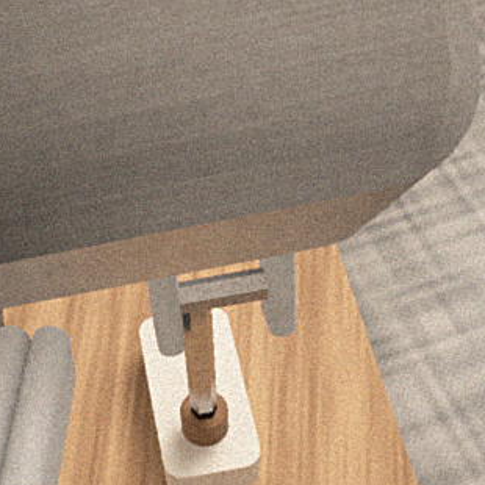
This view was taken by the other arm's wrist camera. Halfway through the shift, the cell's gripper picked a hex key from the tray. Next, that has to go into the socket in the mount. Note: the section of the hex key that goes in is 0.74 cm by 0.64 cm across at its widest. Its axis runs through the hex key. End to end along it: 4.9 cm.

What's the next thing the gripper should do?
It's lined up and straight, so slide it straight in.
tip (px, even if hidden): (203, 403)
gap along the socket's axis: 3.1 mm
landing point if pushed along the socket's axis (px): (204, 409)
